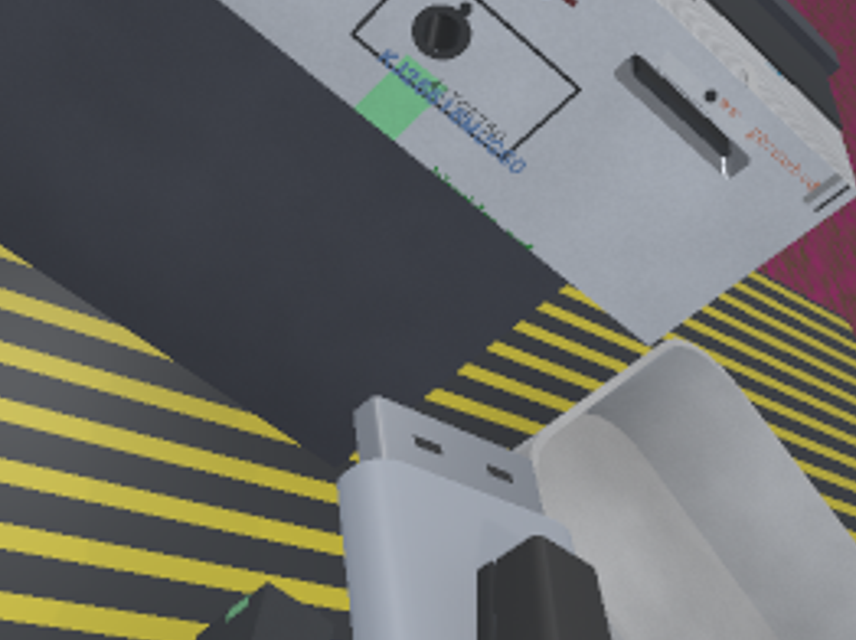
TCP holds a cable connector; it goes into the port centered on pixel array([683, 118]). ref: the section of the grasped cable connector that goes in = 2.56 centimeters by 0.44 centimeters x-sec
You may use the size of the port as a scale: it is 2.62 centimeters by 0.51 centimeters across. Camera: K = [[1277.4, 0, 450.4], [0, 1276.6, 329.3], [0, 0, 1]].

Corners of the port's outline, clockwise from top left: [610, 73], [635, 51], [753, 160], [728, 180]
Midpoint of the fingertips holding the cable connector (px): [482, 602]
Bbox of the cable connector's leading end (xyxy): [349, 392, 535, 476]
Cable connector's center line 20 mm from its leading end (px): [473, 588]
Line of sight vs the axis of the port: 30°
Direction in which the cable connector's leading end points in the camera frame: [-0.15, -0.76, 0.64]
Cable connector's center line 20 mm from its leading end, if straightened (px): [430, 568]
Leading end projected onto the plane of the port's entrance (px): [480, 157]
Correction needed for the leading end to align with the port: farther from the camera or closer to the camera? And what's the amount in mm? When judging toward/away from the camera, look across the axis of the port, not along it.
Closer, 7 mm
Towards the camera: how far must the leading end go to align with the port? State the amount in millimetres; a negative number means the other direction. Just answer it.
+7
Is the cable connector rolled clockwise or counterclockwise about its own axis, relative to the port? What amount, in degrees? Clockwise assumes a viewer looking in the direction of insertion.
0°
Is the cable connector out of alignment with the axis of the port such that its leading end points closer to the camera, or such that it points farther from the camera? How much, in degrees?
Closer, 12°
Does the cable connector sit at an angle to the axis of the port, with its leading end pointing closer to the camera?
Yes
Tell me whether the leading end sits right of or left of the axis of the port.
Left
